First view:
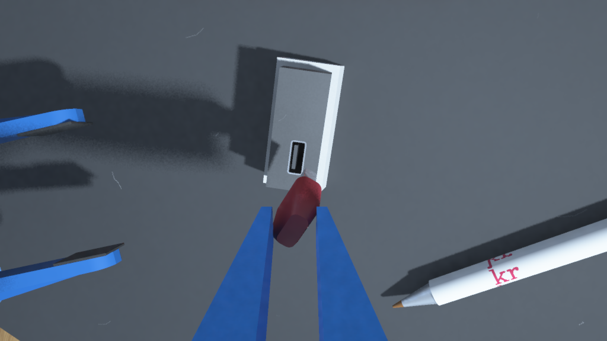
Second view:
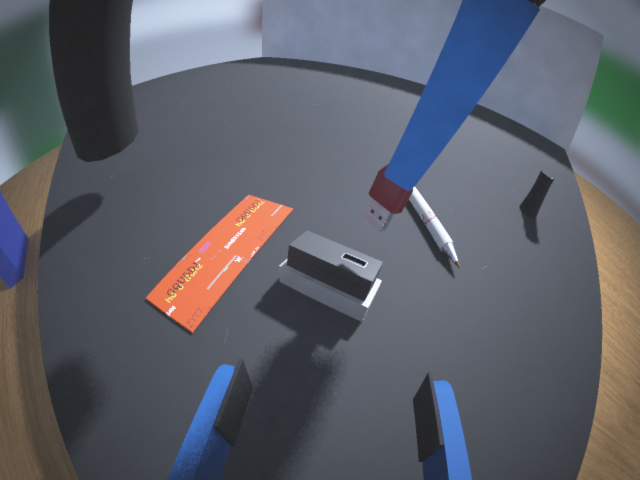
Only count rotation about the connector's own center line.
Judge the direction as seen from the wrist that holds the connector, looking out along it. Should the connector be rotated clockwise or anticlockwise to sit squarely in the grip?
Anticlockwise
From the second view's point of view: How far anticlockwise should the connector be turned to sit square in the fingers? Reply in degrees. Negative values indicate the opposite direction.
30
